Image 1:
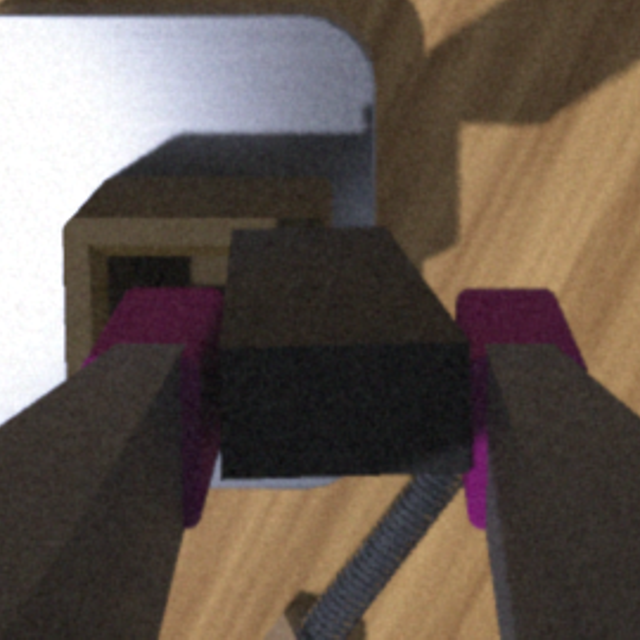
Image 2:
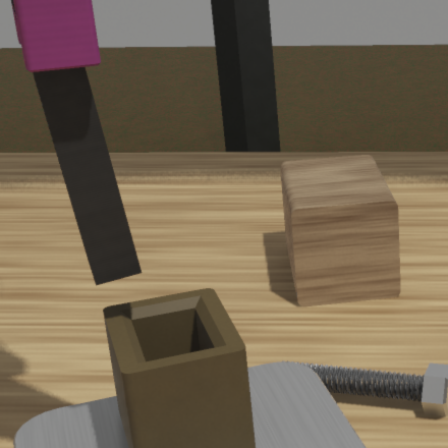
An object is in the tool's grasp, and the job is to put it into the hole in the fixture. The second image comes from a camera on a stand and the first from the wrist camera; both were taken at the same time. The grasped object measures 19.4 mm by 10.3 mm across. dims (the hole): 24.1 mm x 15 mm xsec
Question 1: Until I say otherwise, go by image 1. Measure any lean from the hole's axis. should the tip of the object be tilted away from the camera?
no
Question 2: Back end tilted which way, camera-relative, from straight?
Toward the camera.
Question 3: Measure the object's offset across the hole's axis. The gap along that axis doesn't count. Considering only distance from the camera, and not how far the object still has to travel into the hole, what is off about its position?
It is too close to the camera
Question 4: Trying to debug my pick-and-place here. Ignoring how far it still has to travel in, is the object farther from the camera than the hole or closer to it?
Closer
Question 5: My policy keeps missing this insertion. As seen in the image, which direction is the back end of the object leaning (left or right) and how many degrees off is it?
Right, 2.8 degrees
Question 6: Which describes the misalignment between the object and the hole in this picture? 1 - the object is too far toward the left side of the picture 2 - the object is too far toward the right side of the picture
2
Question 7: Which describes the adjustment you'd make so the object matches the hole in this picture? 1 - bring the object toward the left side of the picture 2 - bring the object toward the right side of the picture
1
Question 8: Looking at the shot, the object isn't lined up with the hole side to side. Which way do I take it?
Left
